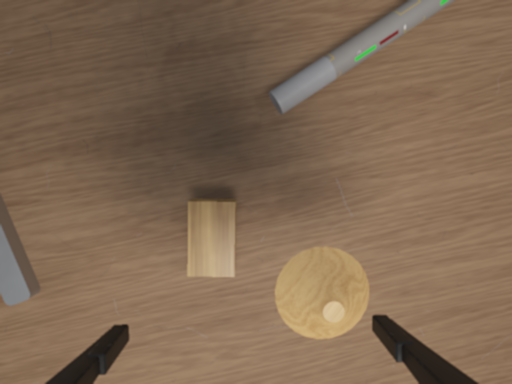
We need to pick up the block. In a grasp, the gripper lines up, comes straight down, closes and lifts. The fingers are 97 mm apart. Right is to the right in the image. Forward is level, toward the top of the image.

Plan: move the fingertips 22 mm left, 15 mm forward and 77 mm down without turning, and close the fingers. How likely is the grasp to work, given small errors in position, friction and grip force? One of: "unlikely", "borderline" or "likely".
likely

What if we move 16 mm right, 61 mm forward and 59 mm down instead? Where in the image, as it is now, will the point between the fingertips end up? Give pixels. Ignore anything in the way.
(277, 172)

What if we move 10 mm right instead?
(276, 327)

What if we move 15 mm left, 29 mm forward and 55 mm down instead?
(224, 228)

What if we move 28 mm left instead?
(180, 328)
